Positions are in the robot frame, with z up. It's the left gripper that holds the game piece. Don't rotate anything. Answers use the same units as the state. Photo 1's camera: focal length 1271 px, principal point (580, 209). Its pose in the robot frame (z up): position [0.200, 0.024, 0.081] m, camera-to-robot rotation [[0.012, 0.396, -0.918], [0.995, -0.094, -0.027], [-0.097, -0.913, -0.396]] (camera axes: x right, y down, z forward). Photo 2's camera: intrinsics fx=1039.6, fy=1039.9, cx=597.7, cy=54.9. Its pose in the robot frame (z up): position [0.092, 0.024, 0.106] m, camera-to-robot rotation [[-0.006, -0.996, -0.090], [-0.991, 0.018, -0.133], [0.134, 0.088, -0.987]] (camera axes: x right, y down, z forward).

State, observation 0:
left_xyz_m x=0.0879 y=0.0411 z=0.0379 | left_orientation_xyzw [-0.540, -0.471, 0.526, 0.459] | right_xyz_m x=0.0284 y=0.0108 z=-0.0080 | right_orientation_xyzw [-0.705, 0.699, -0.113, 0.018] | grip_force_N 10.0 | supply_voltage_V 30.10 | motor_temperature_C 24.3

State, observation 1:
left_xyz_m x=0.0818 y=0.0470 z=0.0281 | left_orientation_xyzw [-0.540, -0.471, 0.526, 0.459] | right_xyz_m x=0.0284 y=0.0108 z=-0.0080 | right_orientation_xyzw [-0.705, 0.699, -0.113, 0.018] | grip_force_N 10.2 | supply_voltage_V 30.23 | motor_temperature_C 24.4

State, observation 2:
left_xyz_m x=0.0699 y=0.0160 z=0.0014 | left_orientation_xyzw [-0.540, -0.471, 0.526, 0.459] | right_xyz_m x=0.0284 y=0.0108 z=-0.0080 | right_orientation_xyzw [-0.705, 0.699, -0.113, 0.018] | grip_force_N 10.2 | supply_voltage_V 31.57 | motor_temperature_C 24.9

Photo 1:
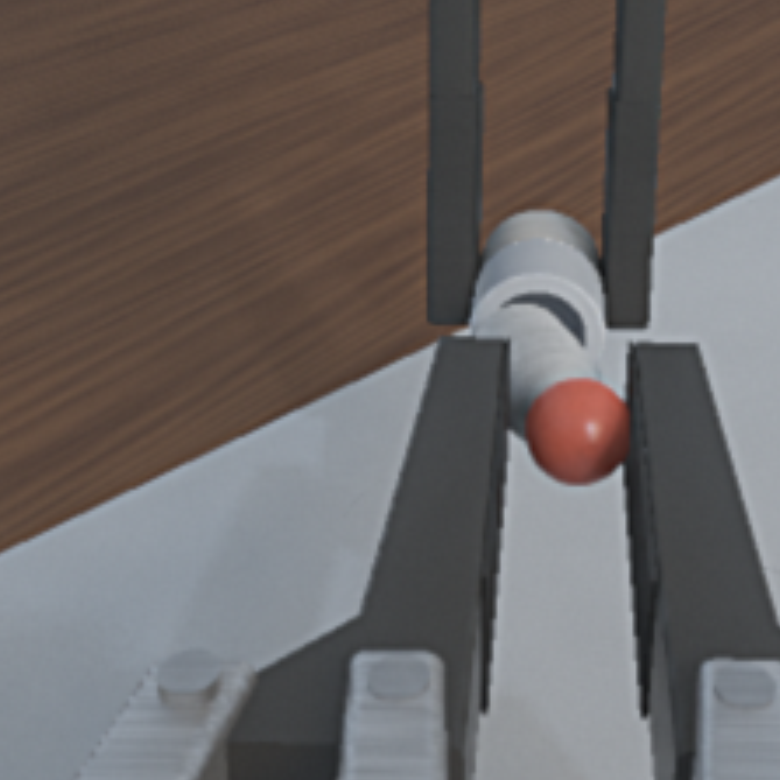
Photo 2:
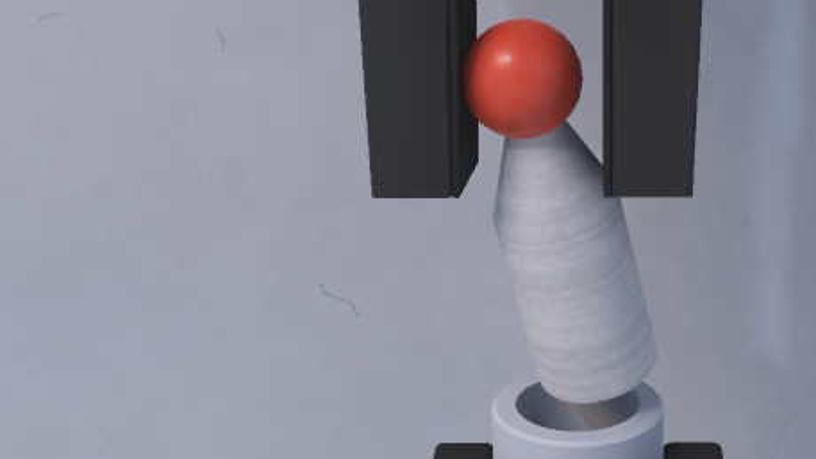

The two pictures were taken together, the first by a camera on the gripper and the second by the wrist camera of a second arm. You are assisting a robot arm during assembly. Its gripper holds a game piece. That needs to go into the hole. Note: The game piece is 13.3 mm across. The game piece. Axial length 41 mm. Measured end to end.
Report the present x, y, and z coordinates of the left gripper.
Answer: x=0.0699 y=0.0160 z=0.0014
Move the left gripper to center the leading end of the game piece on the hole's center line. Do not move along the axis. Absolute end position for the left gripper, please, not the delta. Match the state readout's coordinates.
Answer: x=0.0699 y=0.0183 z=0.0011
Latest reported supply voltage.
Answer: 31.57 V
